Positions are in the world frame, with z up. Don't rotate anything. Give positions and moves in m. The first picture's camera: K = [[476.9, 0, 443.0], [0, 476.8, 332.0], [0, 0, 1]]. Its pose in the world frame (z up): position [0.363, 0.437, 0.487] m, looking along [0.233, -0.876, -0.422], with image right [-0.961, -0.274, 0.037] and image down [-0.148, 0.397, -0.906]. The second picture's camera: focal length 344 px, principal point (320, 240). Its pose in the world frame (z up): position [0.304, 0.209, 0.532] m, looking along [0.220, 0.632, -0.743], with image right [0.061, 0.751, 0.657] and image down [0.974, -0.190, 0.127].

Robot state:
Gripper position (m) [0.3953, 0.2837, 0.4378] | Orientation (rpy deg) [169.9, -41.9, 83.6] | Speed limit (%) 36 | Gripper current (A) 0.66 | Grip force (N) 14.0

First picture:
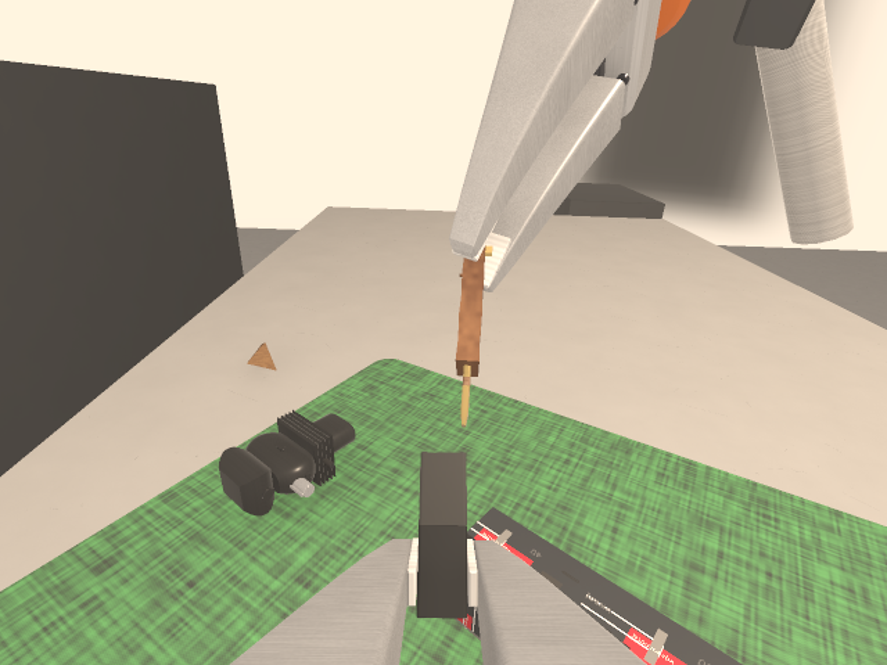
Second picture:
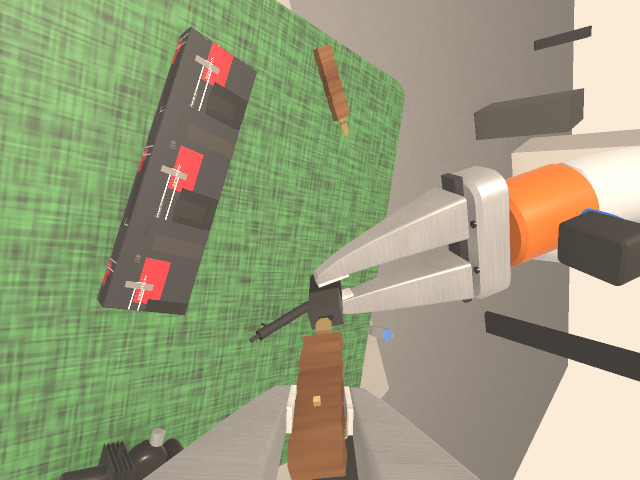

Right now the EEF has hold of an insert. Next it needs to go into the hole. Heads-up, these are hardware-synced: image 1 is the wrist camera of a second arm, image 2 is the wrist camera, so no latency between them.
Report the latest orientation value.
[169.9, -41.9, 83.6]
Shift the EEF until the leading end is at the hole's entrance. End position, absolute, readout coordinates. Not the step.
[0.3994, 0.2907, 0.4311]
